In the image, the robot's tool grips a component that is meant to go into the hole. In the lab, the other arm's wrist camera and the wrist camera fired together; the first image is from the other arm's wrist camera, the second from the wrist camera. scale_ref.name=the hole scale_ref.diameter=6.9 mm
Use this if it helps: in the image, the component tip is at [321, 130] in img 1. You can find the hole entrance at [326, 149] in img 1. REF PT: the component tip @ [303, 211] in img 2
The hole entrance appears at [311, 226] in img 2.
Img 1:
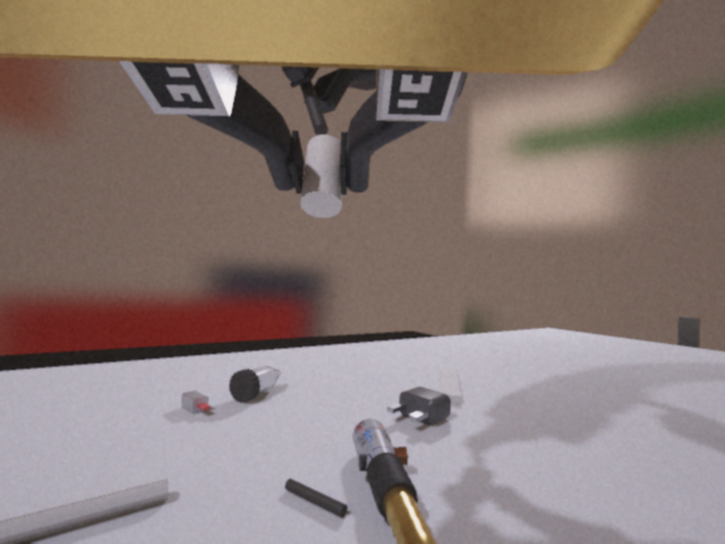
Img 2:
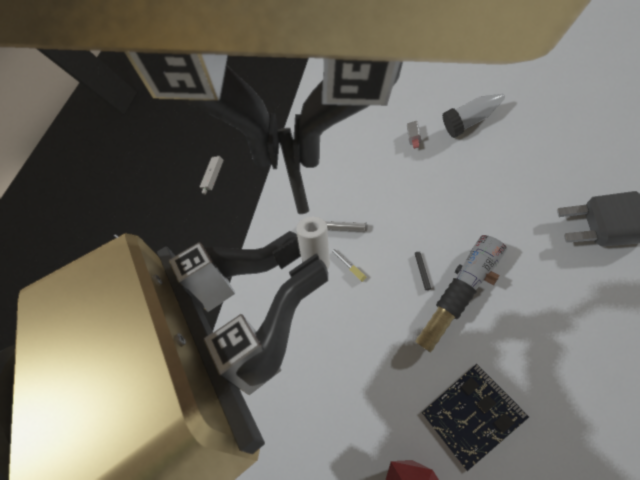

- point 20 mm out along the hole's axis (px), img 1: [329, 115]
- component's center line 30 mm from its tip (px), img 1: [307, 87]
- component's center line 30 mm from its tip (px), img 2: [287, 144]
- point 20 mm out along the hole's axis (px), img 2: [307, 191]
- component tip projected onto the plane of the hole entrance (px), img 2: [305, 225]
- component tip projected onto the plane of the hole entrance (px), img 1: [319, 145]

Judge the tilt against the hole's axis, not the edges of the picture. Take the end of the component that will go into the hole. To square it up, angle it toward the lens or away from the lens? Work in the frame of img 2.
Away from the lens

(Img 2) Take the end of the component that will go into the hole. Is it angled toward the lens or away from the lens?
Toward the lens

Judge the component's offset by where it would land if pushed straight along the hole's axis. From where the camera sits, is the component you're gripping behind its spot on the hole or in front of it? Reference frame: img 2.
Behind

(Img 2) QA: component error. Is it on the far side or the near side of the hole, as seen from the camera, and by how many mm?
Far side, 1 mm

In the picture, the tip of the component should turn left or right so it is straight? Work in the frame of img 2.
left

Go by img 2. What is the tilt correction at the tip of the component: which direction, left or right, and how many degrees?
Left, 5°

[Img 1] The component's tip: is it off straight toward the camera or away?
Toward, by 5°.

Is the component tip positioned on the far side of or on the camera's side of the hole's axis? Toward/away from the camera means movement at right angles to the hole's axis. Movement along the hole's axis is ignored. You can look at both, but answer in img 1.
camera's side
